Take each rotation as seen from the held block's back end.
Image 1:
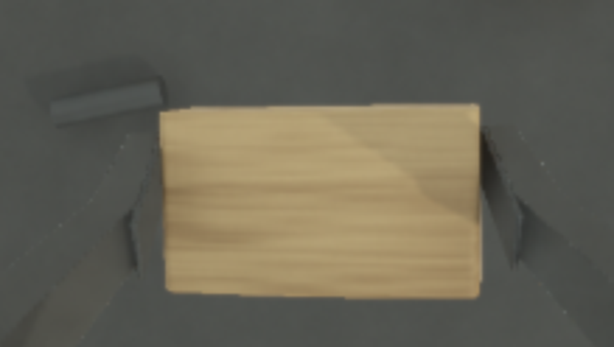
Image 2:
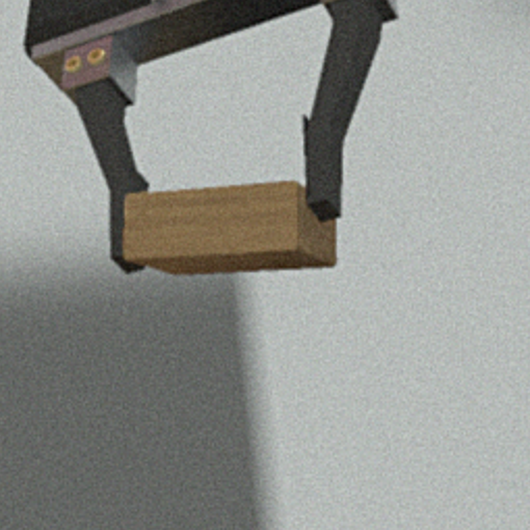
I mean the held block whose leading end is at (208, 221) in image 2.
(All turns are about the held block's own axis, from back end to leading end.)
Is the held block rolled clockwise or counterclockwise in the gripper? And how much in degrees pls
counterclockwise, 11 deg
